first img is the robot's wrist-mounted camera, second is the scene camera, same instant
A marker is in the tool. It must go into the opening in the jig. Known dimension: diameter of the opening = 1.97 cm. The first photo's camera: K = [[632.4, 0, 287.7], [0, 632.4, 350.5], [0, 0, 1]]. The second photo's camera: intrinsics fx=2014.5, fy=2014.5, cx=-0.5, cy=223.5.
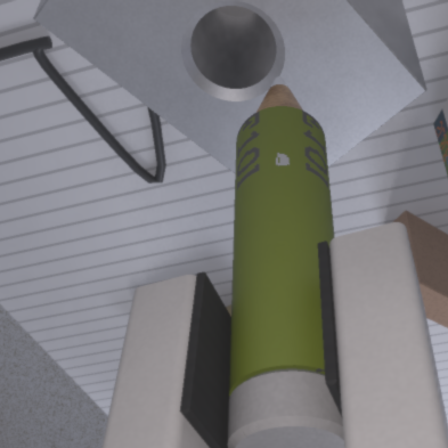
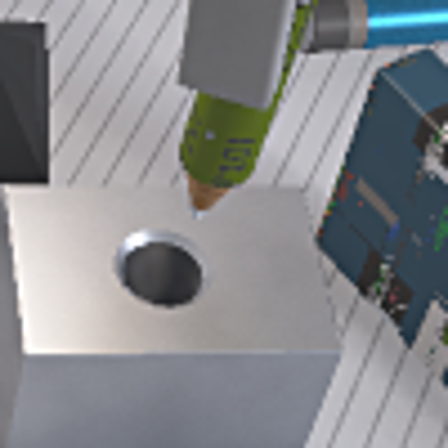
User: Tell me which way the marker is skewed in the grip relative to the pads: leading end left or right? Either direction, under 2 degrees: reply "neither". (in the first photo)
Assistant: neither

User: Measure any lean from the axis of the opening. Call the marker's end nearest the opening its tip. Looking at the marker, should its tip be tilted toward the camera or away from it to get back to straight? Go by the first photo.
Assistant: away

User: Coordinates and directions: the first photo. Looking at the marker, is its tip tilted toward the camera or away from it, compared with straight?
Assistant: toward

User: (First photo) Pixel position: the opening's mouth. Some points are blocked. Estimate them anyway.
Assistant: [233, 54]

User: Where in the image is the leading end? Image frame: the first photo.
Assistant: [278, 80]

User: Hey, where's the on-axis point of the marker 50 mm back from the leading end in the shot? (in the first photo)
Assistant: [284, 249]

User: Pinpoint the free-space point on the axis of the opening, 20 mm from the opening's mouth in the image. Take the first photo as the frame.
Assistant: [231, 104]

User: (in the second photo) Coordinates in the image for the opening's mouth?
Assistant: [163, 268]

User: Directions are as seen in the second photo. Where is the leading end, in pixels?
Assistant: [196, 216]

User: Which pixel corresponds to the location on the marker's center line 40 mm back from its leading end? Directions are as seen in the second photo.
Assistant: [234, 105]

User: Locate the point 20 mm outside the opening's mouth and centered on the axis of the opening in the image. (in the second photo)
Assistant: [177, 214]

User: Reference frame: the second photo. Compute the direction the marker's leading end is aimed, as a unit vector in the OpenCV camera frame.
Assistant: [-0.14, 0.61, 0.78]

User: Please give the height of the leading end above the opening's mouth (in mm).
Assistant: 10.7 mm

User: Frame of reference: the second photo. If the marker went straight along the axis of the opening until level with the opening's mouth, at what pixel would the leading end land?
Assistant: [188, 244]

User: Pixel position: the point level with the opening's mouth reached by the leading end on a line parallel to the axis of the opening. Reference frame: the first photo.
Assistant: [278, 54]

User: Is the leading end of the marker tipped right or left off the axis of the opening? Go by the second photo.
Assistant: left

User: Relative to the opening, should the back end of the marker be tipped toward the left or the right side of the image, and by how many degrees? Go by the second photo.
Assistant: Toward the left side, 2 degrees

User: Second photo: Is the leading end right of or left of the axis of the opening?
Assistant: right

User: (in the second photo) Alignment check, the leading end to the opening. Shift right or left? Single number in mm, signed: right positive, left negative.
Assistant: -4.3
